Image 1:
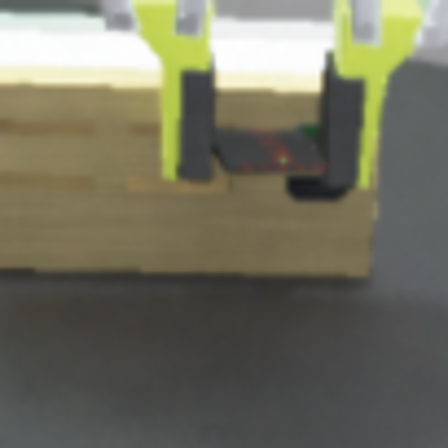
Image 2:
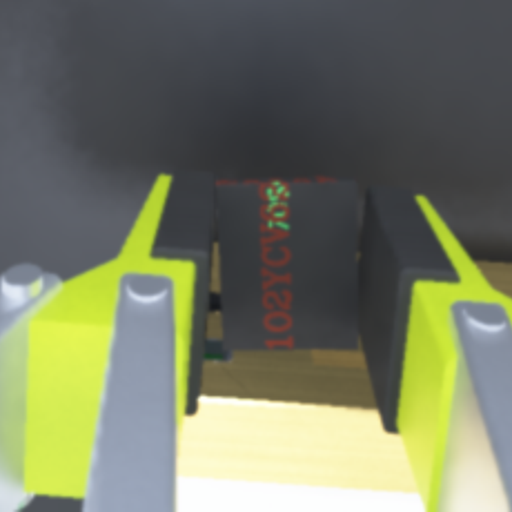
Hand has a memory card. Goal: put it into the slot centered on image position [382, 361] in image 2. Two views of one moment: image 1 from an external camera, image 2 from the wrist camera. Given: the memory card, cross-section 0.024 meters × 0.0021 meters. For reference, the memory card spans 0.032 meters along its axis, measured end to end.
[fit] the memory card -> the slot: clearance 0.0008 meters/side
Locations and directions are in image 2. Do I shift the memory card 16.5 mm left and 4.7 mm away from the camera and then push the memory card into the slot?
Not yet. That move goes the wrong way. Tilt the memory card's back end 6° right and 4° away from the camera, pivoting on its leading end. Move the memory card 16.5 mm right and 4.7 mm away from the camera. Then push it straight in.
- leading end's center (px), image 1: (252, 132)
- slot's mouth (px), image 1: (181, 131)
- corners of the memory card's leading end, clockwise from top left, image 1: (204, 127), (301, 129), (300, 137), (203, 136)
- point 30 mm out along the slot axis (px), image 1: (186, 169)
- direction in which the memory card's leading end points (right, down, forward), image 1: [-0.18, -0.47, 0.86]
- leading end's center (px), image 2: (290, 346)
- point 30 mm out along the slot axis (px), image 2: (400, 206)
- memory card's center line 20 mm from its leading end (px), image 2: (287, 244)
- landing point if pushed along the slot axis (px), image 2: (289, 358)
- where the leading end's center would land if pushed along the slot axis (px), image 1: (252, 130)
